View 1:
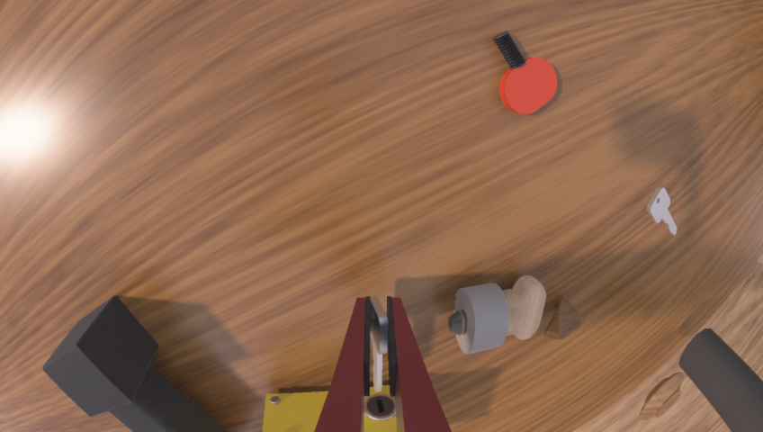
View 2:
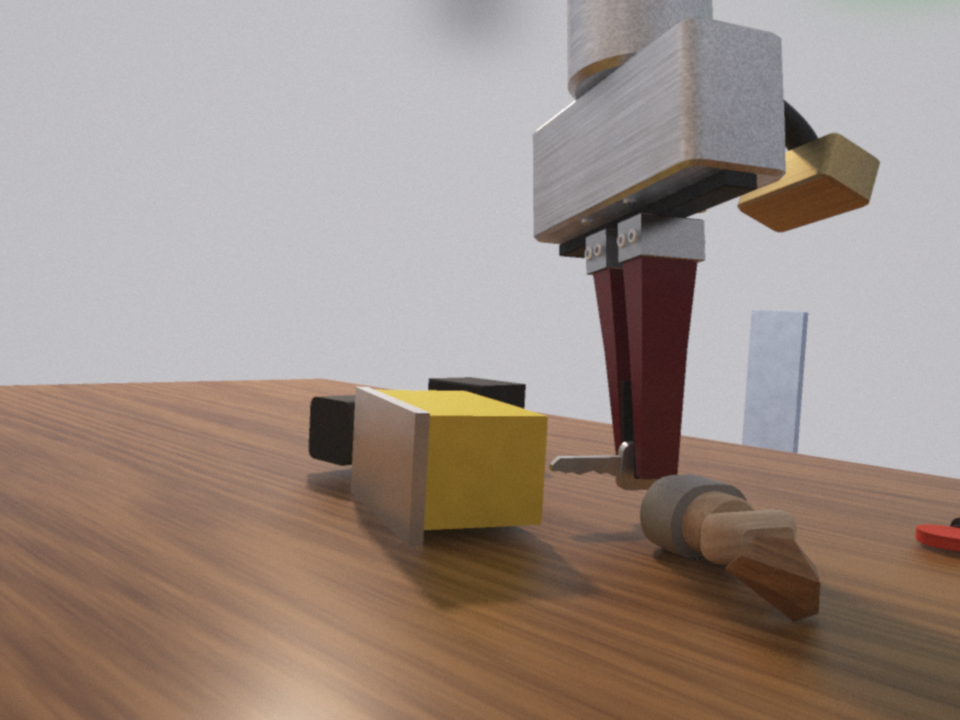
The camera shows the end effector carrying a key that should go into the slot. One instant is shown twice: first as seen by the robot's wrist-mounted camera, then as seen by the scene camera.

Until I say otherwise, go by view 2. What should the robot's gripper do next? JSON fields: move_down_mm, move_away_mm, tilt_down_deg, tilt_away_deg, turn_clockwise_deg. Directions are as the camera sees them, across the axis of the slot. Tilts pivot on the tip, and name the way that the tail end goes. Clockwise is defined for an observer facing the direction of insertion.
{"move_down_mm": 0.4, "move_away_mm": -2.1, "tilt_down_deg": 0, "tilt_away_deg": 0, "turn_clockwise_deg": 6}
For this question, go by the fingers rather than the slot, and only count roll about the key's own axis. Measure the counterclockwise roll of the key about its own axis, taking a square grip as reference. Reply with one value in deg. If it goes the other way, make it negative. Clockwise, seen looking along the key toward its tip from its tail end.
15
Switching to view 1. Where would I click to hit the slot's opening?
(380, 405)
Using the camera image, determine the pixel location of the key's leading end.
(376, 389)
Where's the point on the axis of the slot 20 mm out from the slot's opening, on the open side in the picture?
(381, 380)
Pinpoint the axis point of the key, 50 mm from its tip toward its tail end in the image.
(377, 307)
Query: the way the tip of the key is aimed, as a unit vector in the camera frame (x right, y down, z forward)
[0.00, 0.93, 0.37]
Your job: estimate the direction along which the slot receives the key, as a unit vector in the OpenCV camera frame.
[0.00, 0.93, 0.37]
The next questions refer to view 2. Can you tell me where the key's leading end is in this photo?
(550, 467)
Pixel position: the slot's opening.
(521, 469)
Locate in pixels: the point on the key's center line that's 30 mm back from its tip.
(617, 466)
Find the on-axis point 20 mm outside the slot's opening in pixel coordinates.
(568, 468)
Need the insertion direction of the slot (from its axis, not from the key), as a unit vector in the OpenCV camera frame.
[-0.93, -0.03, -0.37]
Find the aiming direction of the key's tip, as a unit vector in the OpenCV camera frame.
[-0.93, -0.03, -0.37]
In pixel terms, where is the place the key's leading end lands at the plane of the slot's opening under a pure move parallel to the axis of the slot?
(519, 467)
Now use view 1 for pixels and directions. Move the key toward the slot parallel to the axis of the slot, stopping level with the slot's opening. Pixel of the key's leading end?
(376, 406)
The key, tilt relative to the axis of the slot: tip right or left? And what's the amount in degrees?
0°
